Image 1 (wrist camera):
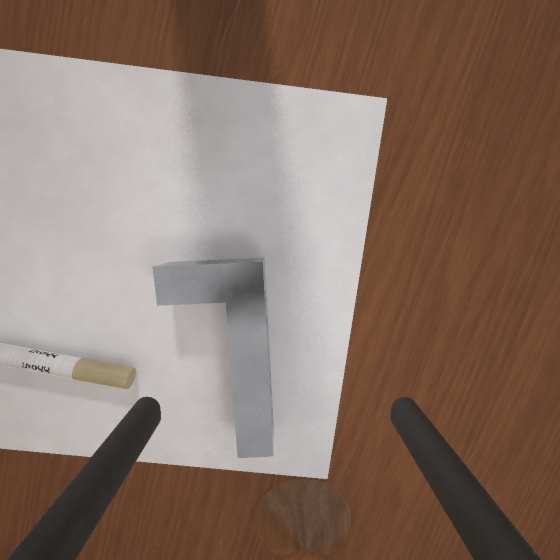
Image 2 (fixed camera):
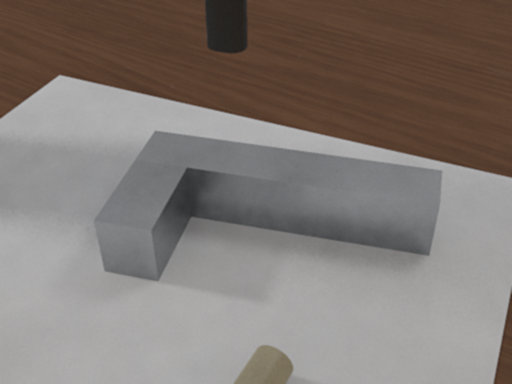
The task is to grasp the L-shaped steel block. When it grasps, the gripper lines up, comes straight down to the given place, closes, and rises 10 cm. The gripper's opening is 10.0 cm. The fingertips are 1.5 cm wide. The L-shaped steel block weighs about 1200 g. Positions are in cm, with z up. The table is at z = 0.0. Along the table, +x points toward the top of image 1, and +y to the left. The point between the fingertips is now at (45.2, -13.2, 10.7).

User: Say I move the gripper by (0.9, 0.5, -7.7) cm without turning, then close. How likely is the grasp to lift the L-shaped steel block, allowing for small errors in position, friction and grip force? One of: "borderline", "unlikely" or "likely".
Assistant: borderline

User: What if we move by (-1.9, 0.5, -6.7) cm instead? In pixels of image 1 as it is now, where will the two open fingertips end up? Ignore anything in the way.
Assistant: (193, 379) and (344, 379)

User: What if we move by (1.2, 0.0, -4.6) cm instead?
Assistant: (189, 346) and (362, 347)

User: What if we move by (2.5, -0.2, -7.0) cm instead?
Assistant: (201, 313) and (355, 313)

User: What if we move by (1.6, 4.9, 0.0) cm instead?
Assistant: (41, 379) and (277, 379)

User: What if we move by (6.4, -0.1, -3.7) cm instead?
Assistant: (181, 257) and (373, 258)

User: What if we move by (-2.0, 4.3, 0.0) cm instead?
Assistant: (65, 455) and (291, 455)

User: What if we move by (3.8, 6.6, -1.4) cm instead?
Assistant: (22, 318) and (241, 319)

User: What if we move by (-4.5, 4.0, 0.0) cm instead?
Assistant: (79, 503) and (298, 503)
